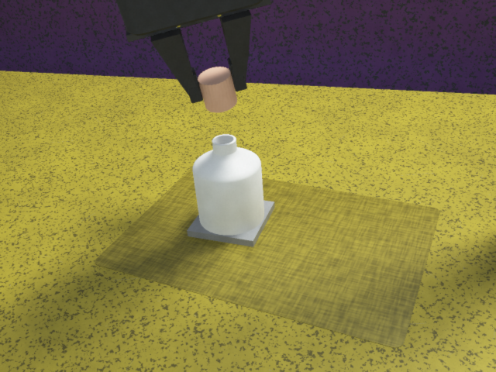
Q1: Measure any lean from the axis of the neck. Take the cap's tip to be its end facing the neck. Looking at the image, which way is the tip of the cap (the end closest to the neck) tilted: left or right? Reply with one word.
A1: right
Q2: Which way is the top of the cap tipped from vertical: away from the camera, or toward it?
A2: toward
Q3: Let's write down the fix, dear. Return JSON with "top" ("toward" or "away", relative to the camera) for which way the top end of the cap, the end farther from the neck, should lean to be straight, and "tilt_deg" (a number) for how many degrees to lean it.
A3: {"top": "away", "tilt_deg": 10}
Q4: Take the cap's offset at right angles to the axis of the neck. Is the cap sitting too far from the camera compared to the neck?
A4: No
